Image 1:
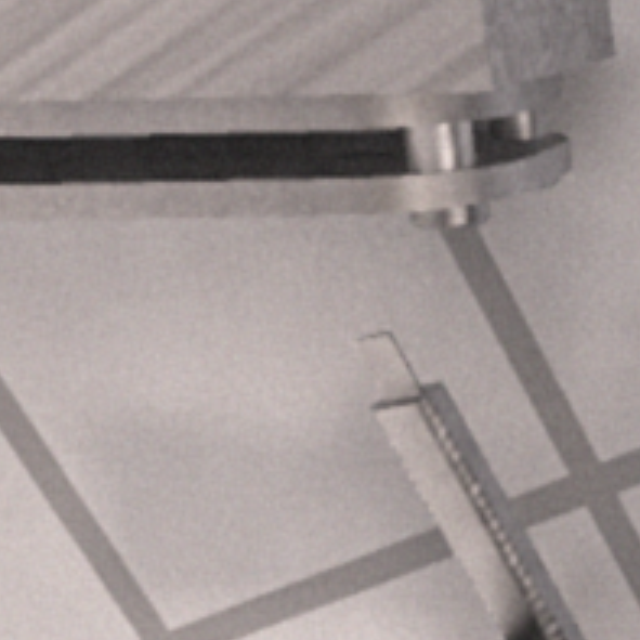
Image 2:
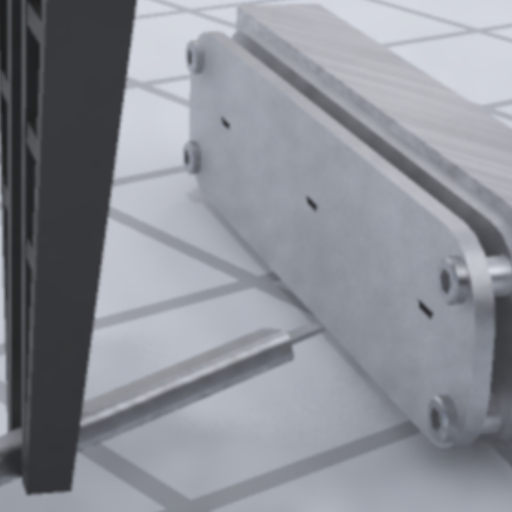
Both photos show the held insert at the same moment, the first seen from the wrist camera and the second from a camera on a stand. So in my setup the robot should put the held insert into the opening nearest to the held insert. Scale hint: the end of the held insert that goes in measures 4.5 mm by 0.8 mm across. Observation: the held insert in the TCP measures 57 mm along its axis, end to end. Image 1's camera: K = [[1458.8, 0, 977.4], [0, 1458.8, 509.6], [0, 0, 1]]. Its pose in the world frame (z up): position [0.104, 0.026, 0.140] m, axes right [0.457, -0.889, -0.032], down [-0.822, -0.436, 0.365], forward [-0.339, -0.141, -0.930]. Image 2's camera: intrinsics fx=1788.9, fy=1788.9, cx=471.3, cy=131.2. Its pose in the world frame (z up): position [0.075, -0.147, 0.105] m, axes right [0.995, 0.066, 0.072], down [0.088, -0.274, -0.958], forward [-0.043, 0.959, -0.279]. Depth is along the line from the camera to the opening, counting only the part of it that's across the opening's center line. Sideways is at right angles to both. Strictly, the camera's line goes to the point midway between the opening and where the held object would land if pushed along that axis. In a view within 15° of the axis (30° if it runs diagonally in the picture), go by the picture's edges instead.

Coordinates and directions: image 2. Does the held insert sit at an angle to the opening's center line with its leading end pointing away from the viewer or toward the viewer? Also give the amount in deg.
12 deg away
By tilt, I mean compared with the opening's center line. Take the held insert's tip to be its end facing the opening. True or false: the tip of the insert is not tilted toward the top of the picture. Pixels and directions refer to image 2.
False
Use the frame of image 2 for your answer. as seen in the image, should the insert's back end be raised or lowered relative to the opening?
it should be raised.
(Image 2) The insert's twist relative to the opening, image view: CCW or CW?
CCW
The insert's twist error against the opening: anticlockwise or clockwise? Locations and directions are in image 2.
The twist error is anticlockwise.
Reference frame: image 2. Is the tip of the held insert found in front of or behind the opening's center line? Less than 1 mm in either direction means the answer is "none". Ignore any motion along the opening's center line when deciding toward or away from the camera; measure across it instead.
behind
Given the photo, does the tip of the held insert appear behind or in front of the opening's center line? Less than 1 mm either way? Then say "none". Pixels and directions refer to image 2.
behind
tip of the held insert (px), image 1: (372, 336)
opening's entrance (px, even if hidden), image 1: (374, 187)
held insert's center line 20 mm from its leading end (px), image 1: (478, 521)
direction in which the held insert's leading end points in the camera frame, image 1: [-0.31, -0.83, -0.47]
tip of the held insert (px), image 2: (316, 327)
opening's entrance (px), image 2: (425, 309)
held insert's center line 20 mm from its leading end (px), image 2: (183, 383)
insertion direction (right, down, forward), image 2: [0.91, -0.05, 0.42]
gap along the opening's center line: 13.3 mm
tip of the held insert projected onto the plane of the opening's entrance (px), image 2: (413, 317)
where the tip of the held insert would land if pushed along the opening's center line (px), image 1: (345, 183)
